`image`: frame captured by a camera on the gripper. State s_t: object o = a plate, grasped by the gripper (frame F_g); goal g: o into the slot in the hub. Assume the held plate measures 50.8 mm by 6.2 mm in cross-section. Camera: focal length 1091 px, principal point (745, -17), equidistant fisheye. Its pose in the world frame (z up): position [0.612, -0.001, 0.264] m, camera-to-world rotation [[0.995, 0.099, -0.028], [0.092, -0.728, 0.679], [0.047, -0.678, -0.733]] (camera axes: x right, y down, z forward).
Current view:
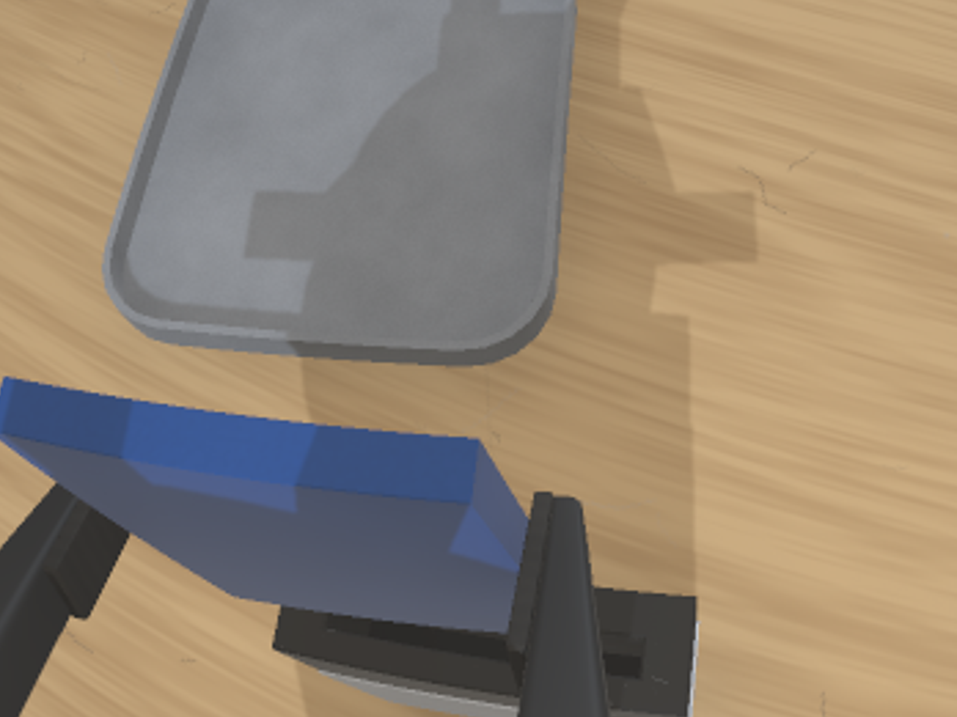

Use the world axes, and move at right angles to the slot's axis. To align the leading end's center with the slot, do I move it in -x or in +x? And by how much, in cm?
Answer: +x, 0.7 cm

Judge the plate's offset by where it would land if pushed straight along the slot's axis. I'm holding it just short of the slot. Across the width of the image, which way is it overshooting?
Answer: To the left.

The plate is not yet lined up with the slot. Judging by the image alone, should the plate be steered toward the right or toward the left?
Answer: Toward the right

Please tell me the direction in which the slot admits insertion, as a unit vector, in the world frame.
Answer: [0.00, 0.00, -1.00]

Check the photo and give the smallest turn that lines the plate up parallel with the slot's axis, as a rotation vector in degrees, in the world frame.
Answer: [1, 3, 0]

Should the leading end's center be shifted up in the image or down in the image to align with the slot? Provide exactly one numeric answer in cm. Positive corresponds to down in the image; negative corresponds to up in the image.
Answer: 0.1

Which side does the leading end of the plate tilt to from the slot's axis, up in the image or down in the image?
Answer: down

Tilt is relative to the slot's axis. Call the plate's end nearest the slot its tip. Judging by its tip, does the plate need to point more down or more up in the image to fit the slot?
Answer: up

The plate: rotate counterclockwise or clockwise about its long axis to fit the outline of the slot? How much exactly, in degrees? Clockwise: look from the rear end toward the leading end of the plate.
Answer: clockwise, 4°

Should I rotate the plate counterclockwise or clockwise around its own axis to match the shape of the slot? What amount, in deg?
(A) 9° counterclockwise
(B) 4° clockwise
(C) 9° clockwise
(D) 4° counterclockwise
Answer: B

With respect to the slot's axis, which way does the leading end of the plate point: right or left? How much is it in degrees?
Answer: right, 3°

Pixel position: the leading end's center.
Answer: (399, 601)

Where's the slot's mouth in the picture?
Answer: (479, 636)

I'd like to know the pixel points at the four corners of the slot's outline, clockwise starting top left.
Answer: (331, 589), (642, 637), (638, 677), (324, 627)

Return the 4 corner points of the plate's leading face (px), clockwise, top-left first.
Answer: (241, 559), (578, 596), (576, 638), (234, 597)

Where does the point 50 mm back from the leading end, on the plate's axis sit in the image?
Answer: (266, 493)

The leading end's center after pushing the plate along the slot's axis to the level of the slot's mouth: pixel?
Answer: (434, 628)

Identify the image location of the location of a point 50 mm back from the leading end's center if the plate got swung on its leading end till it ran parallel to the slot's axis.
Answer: (285, 508)
